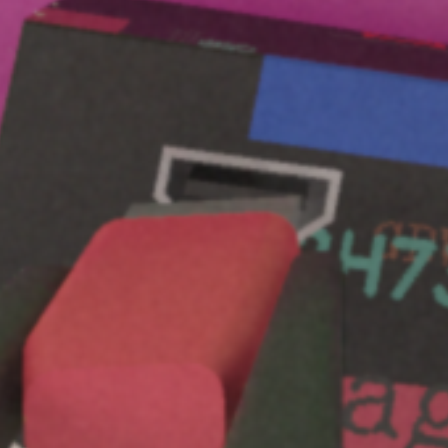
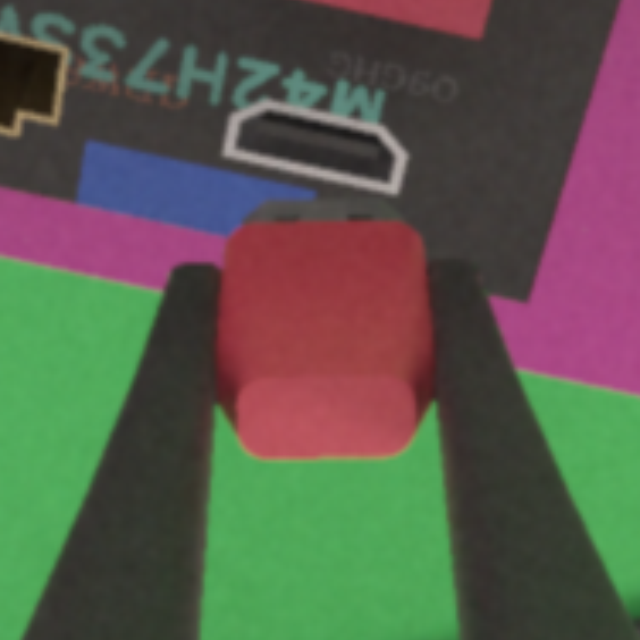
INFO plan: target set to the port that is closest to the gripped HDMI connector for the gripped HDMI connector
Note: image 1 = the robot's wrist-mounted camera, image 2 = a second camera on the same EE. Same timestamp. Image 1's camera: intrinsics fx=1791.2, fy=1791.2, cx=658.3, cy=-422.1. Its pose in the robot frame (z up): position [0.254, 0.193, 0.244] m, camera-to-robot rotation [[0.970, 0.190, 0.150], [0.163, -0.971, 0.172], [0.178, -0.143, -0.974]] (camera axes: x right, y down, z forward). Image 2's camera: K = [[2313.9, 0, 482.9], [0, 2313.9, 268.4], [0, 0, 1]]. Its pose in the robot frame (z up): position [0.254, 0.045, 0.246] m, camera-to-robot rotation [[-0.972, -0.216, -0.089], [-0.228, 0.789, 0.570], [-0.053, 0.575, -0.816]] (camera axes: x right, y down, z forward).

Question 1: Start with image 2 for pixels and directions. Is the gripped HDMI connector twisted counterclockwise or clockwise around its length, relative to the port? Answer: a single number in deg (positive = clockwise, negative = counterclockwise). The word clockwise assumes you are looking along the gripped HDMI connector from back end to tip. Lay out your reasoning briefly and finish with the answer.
Across its tip, its midline runs from [242, 222] to [403, 219]
Matched to the port, that would run from [243, 206] to [402, 235]
So it's rolled about 12° counterclockwise
Answer: -12

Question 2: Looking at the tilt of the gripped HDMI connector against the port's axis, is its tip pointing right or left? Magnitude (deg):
5° left

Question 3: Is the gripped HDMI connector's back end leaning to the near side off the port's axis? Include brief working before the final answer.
If it were straight, the gripped HDMI connector would be seen about 35° from end-on
It's seen about 25° from end-on
Its back end leans 35 - 25 = 10° to the near side, so its tip points to the far side
Answer: Yes
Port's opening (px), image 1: [246, 197]
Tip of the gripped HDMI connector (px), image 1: [216, 225]
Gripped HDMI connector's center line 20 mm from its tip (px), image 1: [168, 326]
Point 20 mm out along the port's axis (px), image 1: [234, 244]
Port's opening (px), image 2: [317, 143]
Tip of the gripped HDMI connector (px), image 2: [323, 221]
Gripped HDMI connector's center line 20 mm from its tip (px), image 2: [325, 328]
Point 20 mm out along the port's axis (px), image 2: [291, 270]
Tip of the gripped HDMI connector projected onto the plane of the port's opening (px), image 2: [338, 145]
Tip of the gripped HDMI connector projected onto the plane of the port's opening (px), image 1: [225, 197]

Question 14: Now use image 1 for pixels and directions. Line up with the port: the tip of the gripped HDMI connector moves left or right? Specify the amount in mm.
1.9 mm right
